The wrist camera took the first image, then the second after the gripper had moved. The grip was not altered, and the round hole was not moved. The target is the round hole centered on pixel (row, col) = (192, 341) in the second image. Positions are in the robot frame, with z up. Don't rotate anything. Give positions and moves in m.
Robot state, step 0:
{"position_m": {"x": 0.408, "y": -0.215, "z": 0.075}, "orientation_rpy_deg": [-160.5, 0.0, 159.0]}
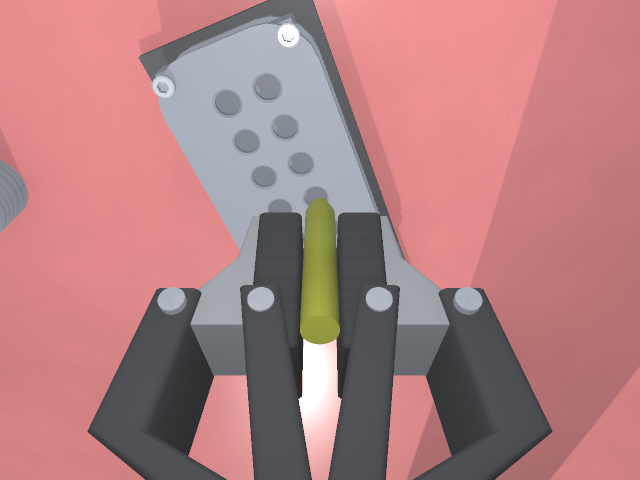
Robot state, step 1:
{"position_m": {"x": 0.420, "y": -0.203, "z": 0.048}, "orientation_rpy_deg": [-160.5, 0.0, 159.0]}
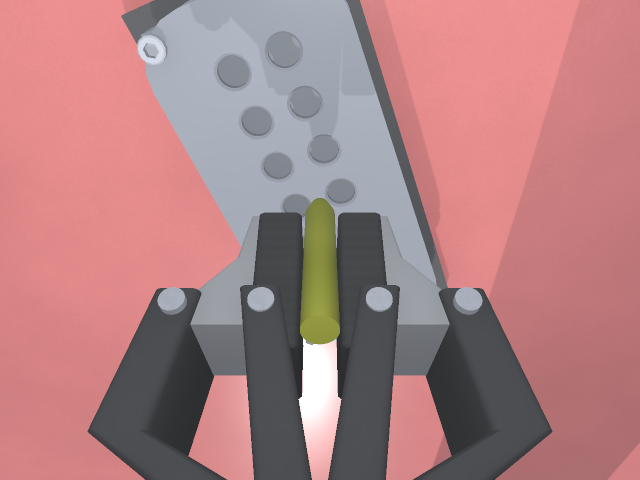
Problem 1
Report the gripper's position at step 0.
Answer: {"x": 0.408, "y": -0.215, "z": 0.075}
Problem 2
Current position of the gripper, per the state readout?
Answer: {"x": 0.420, "y": -0.203, "z": 0.048}
